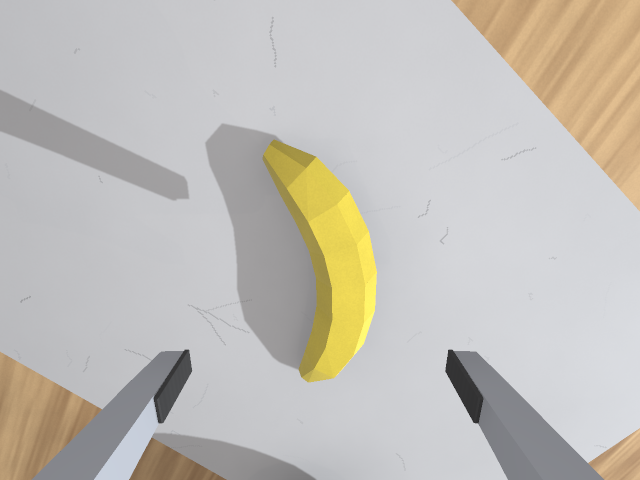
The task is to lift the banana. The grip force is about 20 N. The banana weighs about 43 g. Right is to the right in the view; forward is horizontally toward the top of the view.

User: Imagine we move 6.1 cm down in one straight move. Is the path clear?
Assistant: No

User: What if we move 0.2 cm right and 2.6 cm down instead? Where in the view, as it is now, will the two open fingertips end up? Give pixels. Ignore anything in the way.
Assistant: (221, 317) and (426, 317)

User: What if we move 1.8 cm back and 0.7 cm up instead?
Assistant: (191, 419) and (448, 419)
